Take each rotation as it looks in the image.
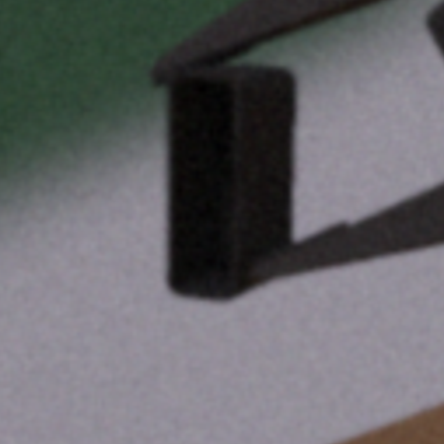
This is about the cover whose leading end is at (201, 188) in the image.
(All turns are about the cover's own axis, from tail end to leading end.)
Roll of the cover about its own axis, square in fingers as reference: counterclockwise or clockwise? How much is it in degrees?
clockwise, 29°
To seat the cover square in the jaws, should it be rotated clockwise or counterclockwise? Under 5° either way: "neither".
counterclockwise
